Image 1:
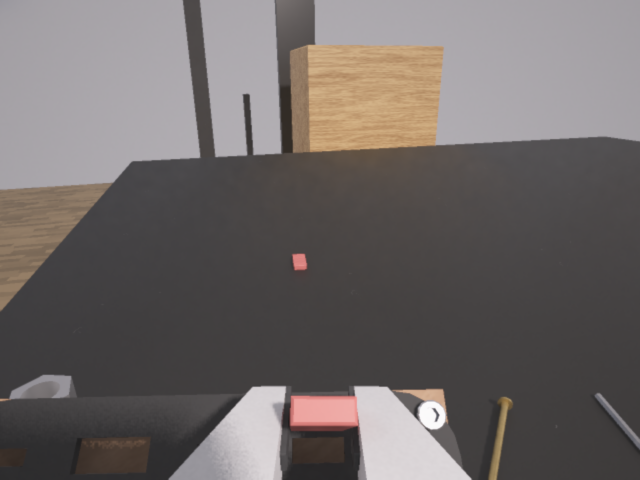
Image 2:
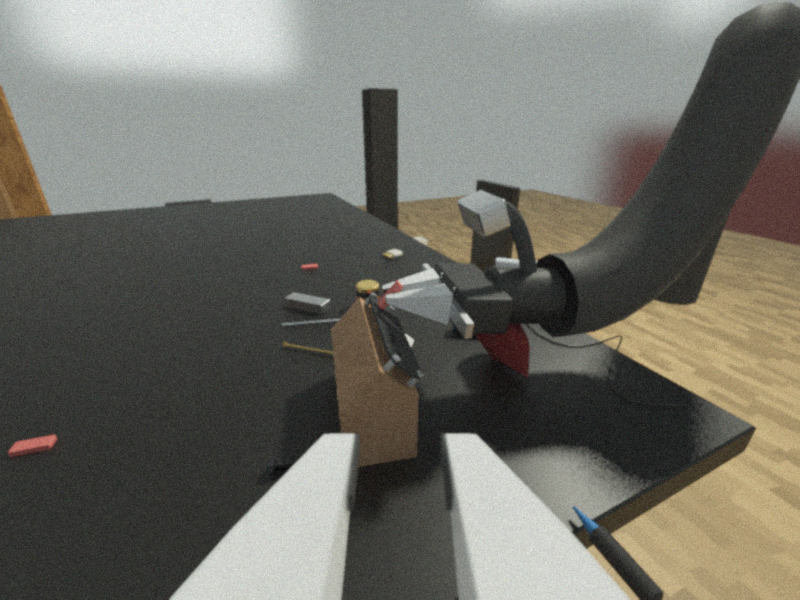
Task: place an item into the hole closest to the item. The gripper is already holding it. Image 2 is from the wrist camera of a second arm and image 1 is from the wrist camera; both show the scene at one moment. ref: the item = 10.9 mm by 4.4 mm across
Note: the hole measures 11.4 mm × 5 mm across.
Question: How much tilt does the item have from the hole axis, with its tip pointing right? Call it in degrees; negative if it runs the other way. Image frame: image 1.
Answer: -3

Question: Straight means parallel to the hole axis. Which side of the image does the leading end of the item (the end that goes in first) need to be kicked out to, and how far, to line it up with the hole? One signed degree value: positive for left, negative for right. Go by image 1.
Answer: -3°
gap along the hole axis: 3 mm
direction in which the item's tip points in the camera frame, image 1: [-0.06, 0.44, 0.90]
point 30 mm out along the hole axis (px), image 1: x=318, y=452

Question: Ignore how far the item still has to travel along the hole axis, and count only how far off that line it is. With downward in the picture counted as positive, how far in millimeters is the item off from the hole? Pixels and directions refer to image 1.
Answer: -6 mm

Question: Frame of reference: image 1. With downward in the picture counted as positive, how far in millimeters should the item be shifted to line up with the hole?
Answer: +6 mm
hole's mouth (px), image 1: x=318, y=450

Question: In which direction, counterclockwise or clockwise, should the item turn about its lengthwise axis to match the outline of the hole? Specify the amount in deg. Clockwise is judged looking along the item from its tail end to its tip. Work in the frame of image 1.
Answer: 1° counterclockwise
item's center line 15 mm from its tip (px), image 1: x=320, y=415
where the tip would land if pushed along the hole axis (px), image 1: x=316, y=420
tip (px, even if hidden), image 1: x=316, y=419
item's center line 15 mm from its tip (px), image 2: x=391, y=293
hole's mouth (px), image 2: x=383, y=312
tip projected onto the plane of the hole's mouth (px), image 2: x=378, y=308
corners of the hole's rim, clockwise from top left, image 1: x=291, y=438, x=344, y=436, x=345, y=462, x=291, y=463
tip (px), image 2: x=380, y=306
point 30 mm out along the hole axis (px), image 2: x=407, y=286
